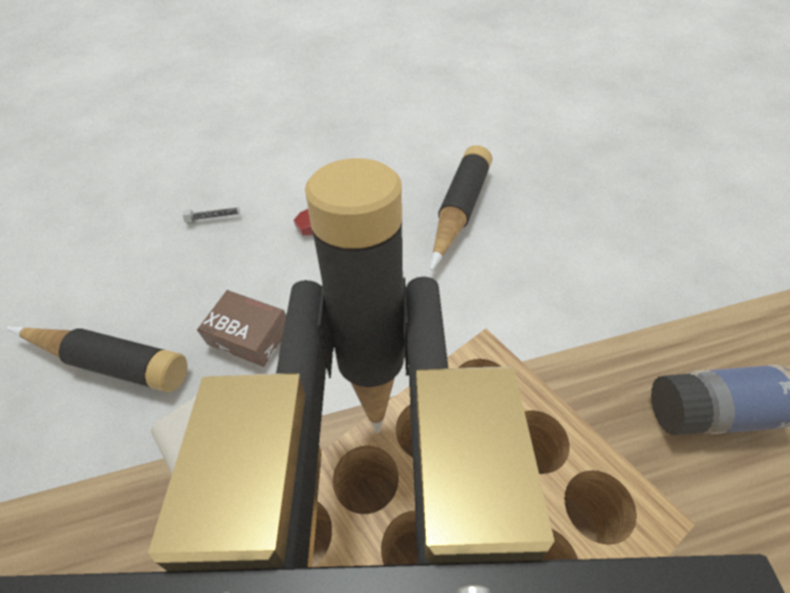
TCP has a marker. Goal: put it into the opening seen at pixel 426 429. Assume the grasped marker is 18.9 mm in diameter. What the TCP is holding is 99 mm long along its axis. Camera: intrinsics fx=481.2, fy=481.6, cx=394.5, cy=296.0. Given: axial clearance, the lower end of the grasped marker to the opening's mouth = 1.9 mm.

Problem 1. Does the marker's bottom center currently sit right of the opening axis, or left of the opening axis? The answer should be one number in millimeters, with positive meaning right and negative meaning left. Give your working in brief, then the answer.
Bottom at (377, 430), opening at (426, 429)
Gap along the axis ≈ 1.9 mm
Pushed straight in, it lands at (378, 432)
Its miss has a component of 49.0 px left
Scale that way ≈ 2.9 px/mm
Offset = 49.0 / 2.9 = 16.9 mm
Answer: -16.9

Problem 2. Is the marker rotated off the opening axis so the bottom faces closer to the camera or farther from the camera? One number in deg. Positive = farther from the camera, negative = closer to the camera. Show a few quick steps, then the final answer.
If it were straight, the marker would be seen about 20° from end-on
It's seen about 28° from end-on
Its top leans 28 - 20 = 8° farther from the camera, so its bottom points closer to the camera
Answer: -8

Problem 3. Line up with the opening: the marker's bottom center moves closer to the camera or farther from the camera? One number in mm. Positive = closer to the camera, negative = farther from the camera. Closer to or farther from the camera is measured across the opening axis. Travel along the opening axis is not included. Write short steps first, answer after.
Bottom at (377, 430), opening at (426, 429)
Gap along the axis ≈ 1.9 mm
Pushed straight in, it lands at (378, 432)
Its miss has a component of 0.4 px closer to the camera
Scale that way ≈ 2.84 px/mm
Offset = 0.4 / 2.84 = 0.1 mm
Answer: -0.1

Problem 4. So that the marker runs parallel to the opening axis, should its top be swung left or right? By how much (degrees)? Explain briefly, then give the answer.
Bottom at (377, 430)
50 mm back along its center line: (368, 338)
If it were straight, that would be at (365, 363)
The difference has a component of 3.6 px right
At about 3.82 px/mm, that's 3.6 / 3.82 = 0.9 mm
Its top leans asin(0.9 / 50) = 1° that way, so its bottom points left
Answer: left, 1°

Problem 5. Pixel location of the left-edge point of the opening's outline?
(395, 431)

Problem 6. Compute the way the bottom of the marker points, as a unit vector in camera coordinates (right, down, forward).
[0.02, 0.69, 0.72]

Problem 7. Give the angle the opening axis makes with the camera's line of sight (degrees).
20°

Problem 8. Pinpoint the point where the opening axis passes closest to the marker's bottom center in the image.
(427, 427)

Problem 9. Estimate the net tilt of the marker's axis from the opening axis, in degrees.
9°
